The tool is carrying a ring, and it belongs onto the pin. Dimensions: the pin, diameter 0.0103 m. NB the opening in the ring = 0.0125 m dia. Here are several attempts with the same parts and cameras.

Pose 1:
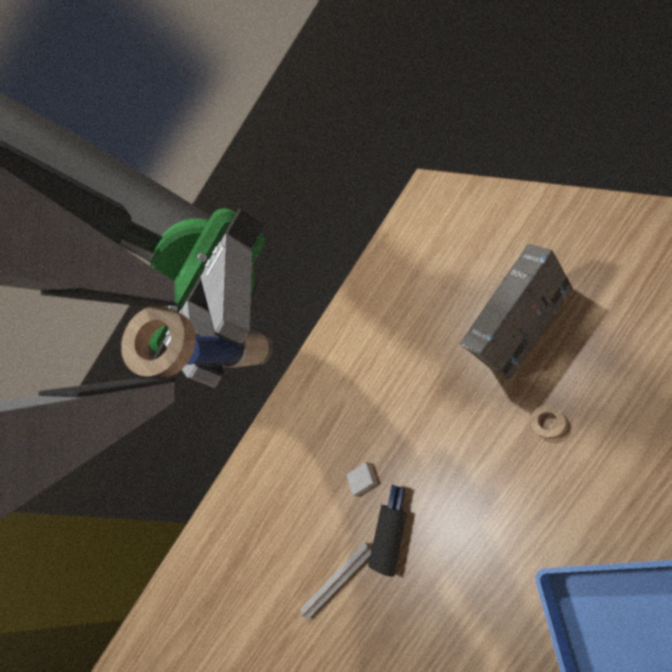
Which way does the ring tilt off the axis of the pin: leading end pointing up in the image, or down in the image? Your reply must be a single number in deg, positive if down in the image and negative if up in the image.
12
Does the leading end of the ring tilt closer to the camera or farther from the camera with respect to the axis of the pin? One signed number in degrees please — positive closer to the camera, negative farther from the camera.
-2
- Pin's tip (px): [186, 350]
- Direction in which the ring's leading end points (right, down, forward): [0.24, 0.24, 0.94]

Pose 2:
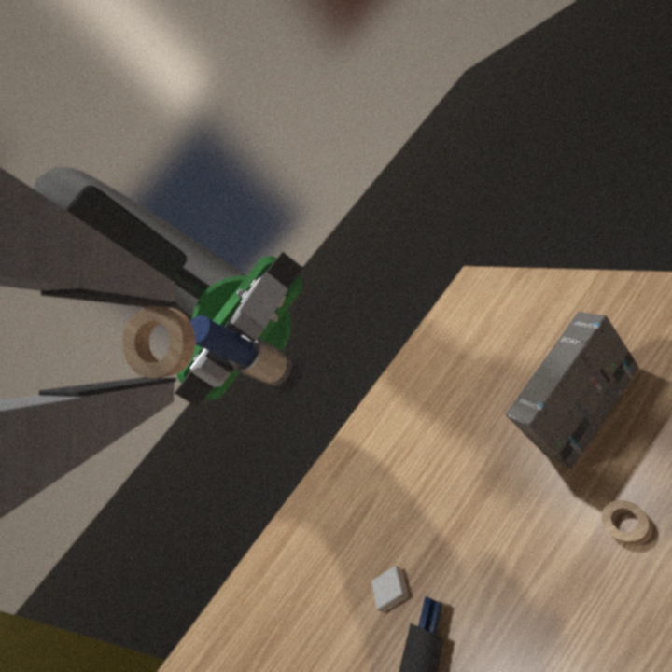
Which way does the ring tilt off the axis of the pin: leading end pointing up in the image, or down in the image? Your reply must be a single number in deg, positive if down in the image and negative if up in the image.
-14
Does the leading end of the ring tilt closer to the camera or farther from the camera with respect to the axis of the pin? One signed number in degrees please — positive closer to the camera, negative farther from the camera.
-15
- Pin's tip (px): [197, 329]
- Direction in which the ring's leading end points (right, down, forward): [0.25, 0.03, 0.97]

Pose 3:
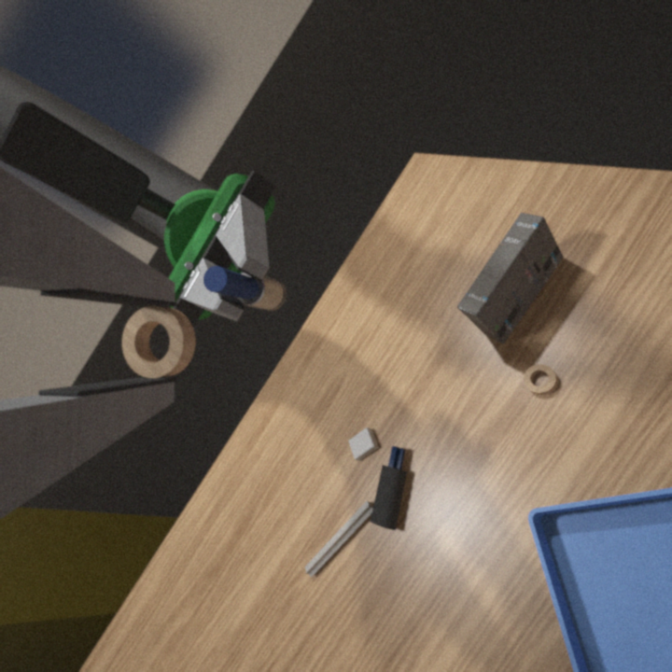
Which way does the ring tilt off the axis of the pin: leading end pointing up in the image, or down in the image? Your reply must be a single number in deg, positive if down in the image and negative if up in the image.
0
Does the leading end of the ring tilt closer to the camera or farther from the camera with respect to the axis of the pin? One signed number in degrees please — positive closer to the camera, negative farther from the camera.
0
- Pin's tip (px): [214, 279]
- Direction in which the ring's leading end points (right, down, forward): [0.25, 0.03, 0.97]

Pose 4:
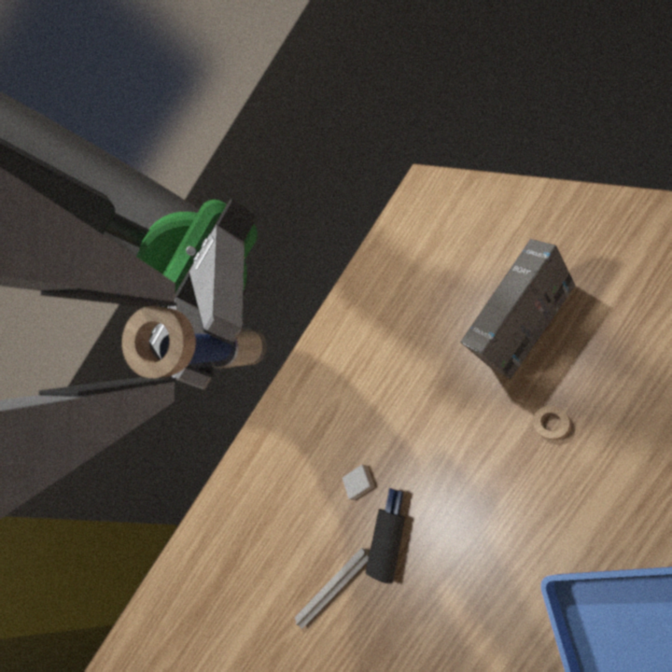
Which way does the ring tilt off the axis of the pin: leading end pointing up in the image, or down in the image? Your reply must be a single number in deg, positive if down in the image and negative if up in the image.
0
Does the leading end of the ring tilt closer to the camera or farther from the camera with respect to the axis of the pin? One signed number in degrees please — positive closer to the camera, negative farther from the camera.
0
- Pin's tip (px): [172, 349]
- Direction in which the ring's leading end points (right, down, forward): [0.25, 0.03, 0.97]

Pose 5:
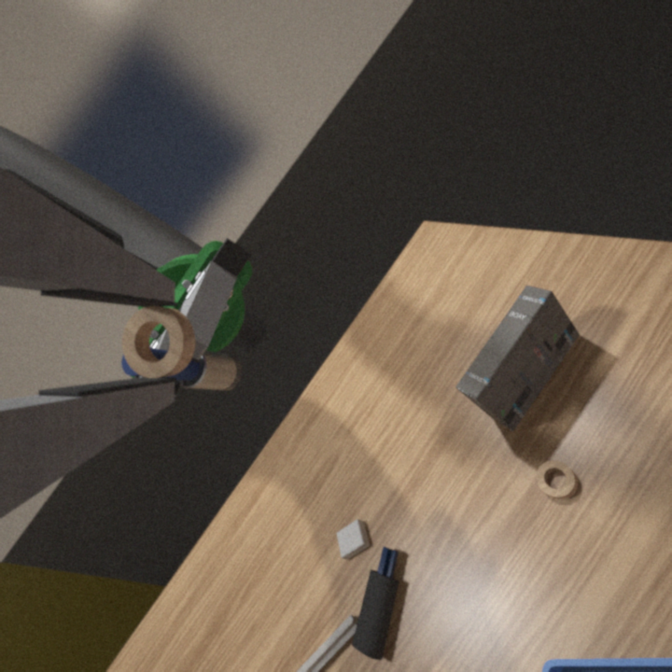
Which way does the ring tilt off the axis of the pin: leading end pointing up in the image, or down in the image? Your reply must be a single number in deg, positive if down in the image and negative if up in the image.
-8
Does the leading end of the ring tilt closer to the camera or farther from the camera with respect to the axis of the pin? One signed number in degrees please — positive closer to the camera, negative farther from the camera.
-5
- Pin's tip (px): [133, 360]
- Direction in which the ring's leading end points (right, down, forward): [0.25, 0.03, 0.97]

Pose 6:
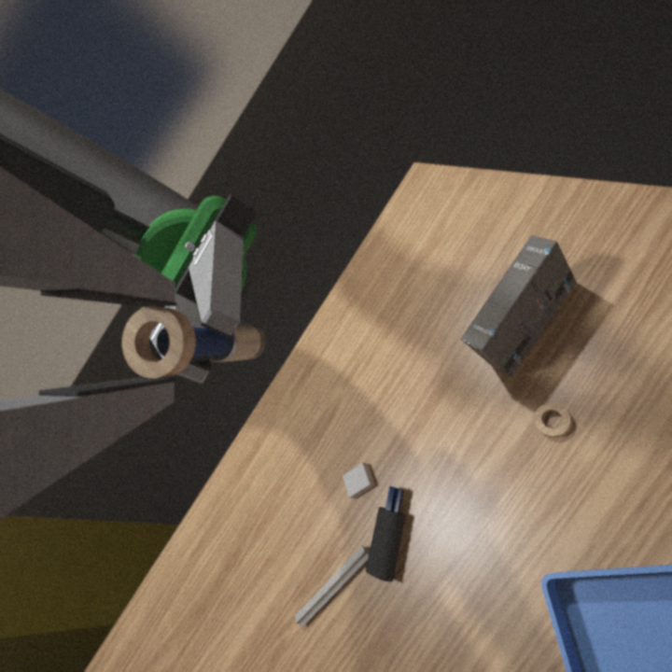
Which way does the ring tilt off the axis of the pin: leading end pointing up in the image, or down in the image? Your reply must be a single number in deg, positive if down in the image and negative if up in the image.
0
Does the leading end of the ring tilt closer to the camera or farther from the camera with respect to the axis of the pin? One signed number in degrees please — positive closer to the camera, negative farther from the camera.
0
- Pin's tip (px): [169, 341]
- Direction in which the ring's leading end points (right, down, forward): [0.25, 0.03, 0.97]

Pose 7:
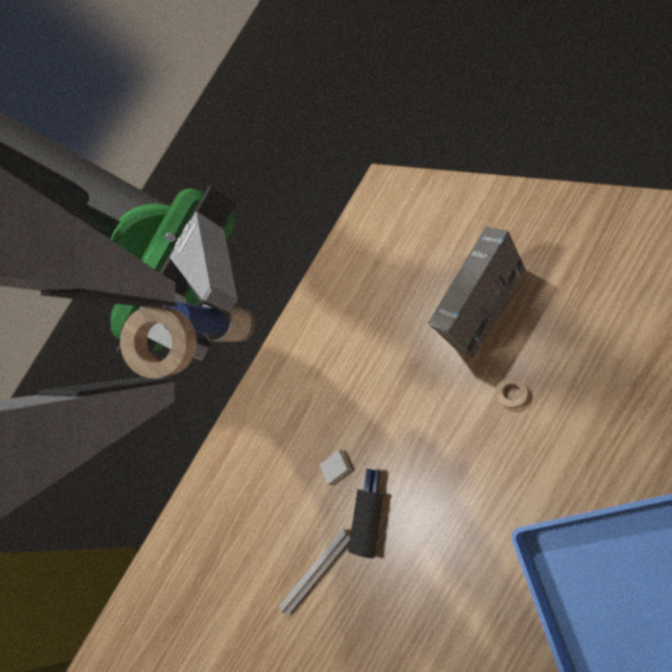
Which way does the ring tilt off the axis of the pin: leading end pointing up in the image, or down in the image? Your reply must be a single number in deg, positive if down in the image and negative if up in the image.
-3
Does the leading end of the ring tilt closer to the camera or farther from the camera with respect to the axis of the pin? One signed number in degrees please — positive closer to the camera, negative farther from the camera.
1
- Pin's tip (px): [175, 316]
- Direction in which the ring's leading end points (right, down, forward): [0.16, -0.02, 0.99]

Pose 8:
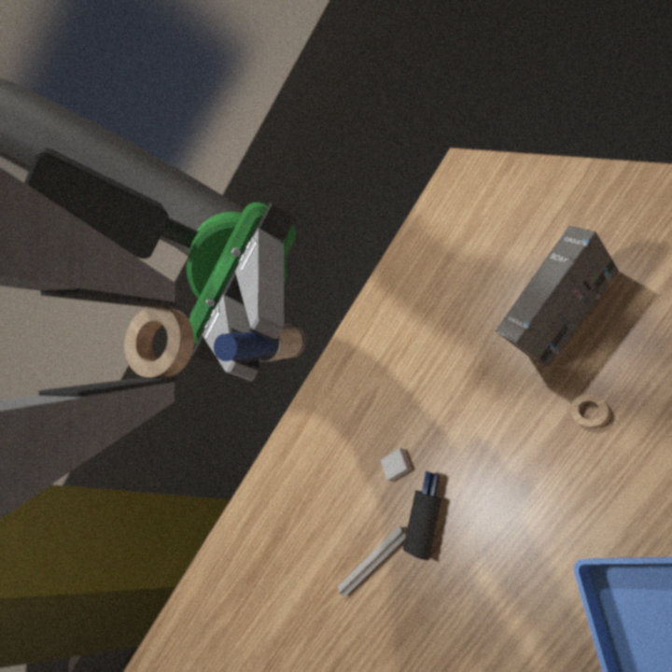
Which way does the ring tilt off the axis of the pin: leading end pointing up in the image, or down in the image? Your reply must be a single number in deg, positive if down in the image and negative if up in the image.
9
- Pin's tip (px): [224, 347]
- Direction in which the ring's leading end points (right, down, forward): [0.35, 0.13, 0.93]
